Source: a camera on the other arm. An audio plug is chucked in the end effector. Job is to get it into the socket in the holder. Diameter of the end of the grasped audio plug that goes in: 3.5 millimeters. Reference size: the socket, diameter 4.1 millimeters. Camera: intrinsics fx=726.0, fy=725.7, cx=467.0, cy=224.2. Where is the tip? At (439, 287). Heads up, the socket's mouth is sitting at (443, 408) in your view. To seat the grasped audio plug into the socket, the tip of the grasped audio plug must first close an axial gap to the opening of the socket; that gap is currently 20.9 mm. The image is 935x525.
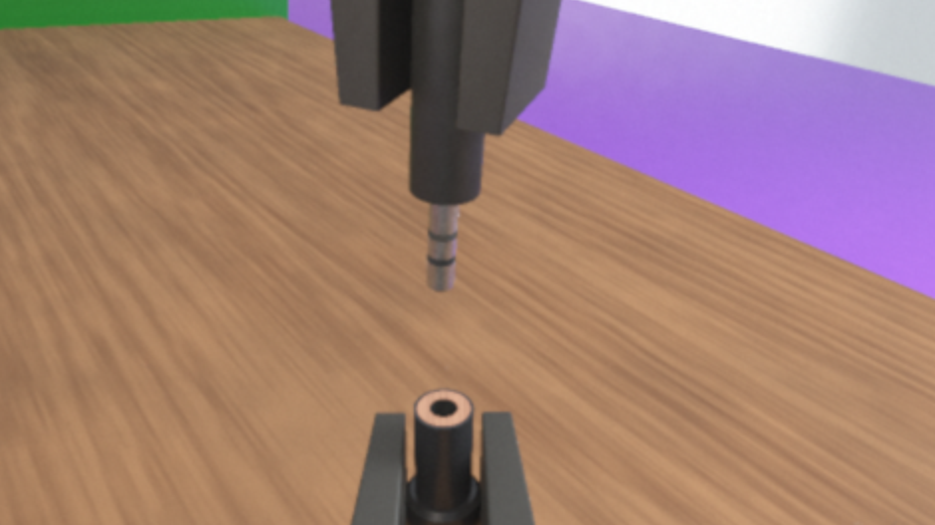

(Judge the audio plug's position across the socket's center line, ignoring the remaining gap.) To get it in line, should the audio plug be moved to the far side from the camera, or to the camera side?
To the far side from the camera, 1.9 mm.
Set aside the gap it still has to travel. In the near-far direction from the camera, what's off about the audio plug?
It's too near the camera.
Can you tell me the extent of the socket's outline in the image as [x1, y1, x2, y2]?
[429, 398, 458, 417]
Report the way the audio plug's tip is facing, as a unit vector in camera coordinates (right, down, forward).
[-0.06, 0.87, 0.50]
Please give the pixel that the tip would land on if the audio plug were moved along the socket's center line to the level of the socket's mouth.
(439, 417)
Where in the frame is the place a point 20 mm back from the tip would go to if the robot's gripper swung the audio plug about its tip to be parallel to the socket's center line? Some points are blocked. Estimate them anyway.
(440, 136)
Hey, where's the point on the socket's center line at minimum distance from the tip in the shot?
(444, 279)
